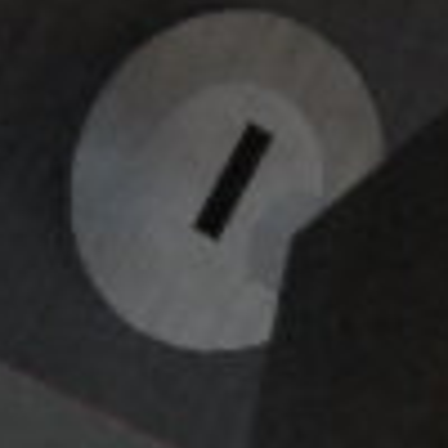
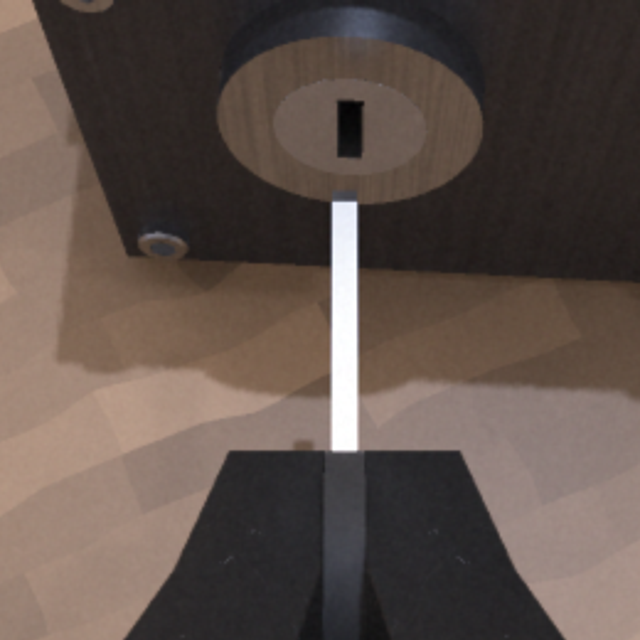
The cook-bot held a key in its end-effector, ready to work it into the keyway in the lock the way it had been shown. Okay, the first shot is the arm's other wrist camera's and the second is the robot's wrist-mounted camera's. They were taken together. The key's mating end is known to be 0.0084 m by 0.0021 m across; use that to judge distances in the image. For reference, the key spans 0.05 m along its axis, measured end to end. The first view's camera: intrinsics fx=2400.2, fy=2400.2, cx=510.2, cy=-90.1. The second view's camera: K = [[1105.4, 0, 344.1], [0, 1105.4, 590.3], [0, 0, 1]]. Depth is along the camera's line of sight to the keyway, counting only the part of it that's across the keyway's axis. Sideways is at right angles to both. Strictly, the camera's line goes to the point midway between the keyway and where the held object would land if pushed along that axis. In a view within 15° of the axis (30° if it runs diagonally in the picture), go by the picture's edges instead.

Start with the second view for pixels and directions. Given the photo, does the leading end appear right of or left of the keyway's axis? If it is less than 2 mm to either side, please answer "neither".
neither
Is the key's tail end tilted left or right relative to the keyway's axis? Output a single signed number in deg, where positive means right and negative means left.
3
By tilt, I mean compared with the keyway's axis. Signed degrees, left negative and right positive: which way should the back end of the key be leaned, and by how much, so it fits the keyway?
-3°
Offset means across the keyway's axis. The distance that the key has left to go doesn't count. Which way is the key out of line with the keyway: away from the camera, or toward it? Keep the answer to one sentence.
It is out of line toward the camera.
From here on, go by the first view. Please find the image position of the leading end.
(271, 225)
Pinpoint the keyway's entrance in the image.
(233, 181)
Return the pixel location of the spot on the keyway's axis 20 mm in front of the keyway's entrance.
(361, 229)
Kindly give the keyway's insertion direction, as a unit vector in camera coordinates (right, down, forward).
[-0.52, -0.06, 0.85]
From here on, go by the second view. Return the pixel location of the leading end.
(344, 198)
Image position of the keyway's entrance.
(349, 129)
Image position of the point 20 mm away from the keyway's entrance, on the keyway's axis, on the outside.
(337, 326)
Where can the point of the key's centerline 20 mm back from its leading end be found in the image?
(344, 406)
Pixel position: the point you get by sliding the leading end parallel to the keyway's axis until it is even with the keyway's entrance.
(349, 116)
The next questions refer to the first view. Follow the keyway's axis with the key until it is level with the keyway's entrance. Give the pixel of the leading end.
(220, 205)
